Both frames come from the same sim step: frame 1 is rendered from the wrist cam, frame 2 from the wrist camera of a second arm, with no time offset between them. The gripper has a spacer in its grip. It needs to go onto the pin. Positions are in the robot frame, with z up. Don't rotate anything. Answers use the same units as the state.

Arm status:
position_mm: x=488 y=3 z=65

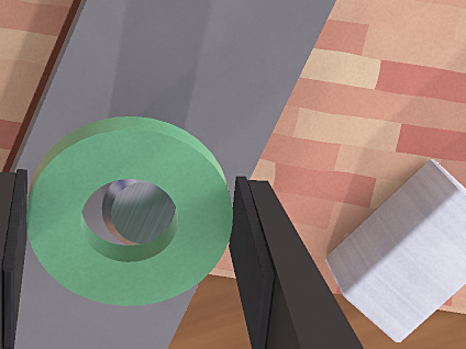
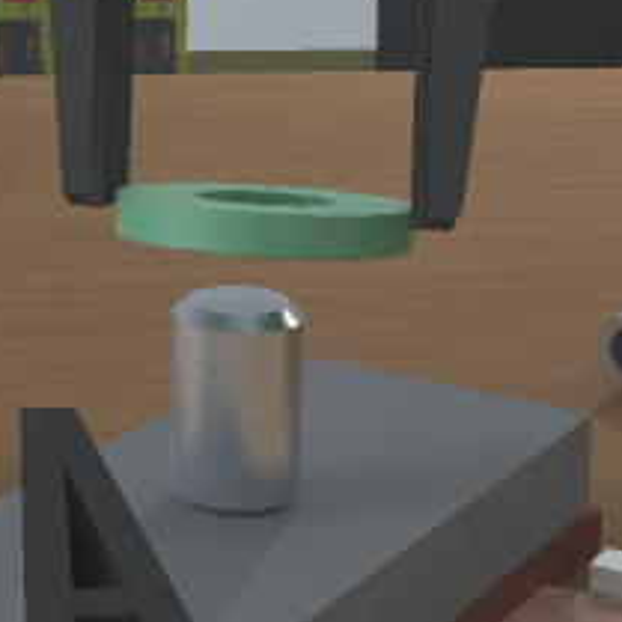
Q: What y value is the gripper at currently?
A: 3

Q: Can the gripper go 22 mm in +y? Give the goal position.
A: x=488 y=25 z=65
